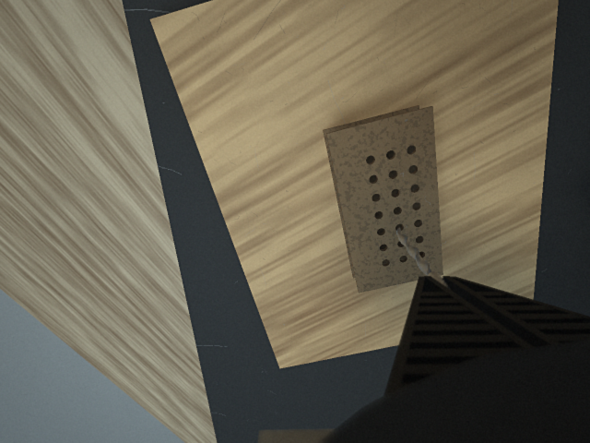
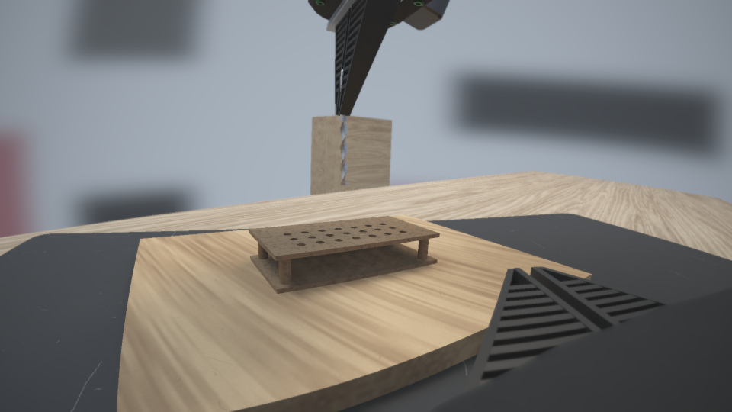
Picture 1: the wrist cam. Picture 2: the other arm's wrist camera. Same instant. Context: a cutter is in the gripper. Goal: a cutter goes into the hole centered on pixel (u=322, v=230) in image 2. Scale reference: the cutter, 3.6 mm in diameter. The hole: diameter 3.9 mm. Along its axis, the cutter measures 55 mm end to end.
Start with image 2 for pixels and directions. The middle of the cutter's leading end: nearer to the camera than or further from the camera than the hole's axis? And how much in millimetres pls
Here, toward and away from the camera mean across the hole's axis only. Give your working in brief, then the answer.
Image 2: leading end at (343, 184), hole at (322, 230)
Image 1: leading end at (398, 231), hole at (381, 231)
Let g be the gap along the axis, d the offset away from image 2's camera, and s the offset to the right in image 2
s ≈ 9.9 mm
In image 2 it looks 22.0 mm out along the axis: 0.97 g + 0.25 d - 0.01 s = 22.0
In image 1 it looks 3.6 mm out along the axis: 0.5 g - 0.65 d - 0.57 s = 3.6
Solving: g = 22.1 mm, d = 2.8 mm
Answer: Further, 2.8 mm
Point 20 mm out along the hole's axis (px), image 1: (395, 252)
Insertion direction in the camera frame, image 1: [-0.02, -0.39, 0.92]
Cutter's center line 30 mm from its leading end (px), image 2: (343, 121)
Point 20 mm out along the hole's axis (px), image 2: (322, 189)
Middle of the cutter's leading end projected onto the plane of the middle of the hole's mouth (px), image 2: (342, 229)
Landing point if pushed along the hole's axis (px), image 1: (382, 211)
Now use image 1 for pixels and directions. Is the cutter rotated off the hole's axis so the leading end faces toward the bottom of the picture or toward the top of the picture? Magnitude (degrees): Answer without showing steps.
Up, 1°
